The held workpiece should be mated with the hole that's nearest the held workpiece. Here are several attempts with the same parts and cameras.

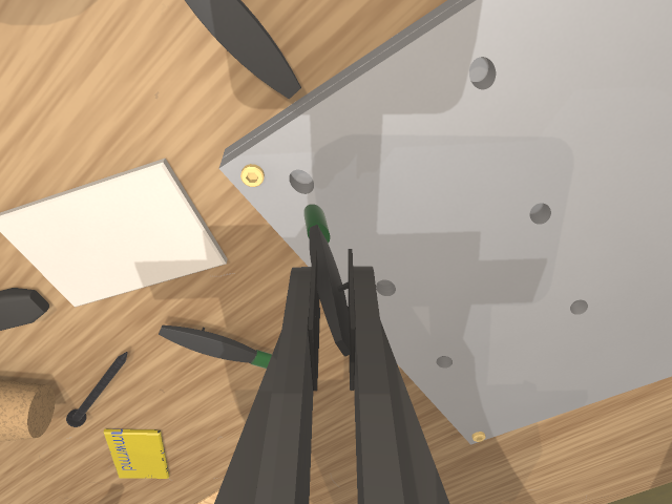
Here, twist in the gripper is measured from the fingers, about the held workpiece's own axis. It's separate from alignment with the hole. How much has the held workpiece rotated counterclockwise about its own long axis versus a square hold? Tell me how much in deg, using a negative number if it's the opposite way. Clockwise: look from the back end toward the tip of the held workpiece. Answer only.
+24
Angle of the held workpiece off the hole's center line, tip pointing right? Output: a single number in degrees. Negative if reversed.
-5

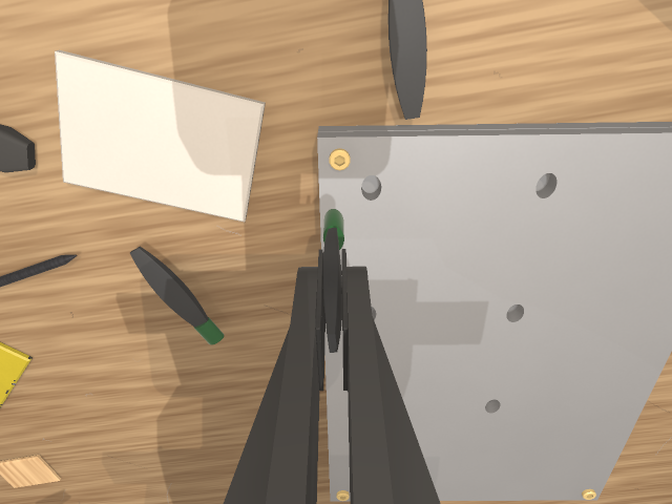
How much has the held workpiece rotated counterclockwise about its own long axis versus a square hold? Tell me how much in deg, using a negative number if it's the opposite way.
+5
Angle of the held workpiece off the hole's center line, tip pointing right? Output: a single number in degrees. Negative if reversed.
0

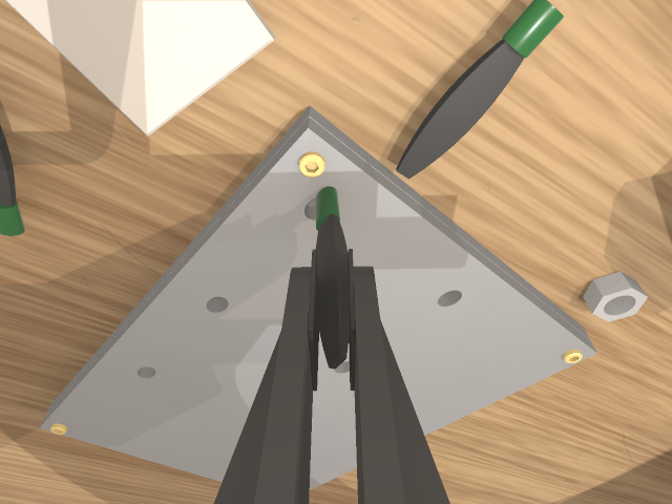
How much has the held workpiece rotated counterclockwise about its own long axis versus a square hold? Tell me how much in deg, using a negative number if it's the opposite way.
-31
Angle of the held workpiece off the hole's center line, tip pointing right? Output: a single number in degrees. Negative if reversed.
-3
